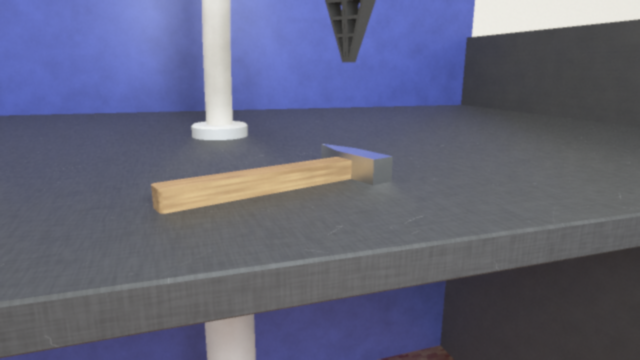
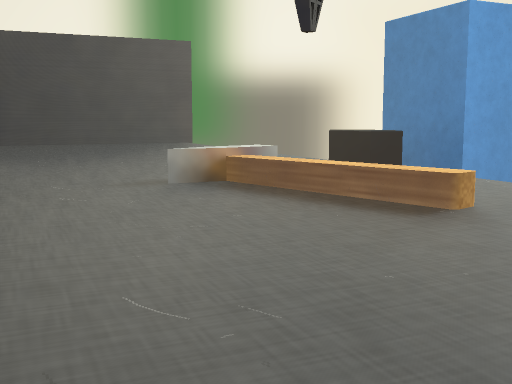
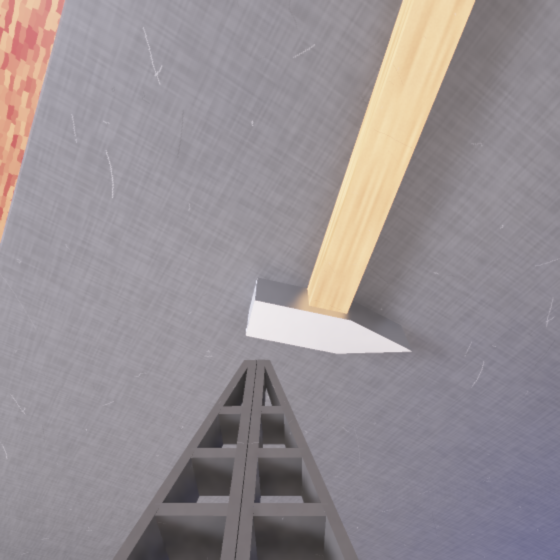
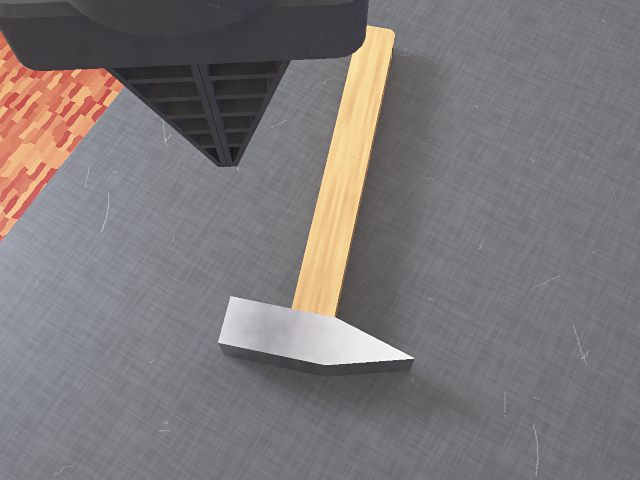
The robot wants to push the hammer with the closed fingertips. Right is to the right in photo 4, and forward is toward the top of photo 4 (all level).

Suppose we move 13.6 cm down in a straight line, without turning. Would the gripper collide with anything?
Yes
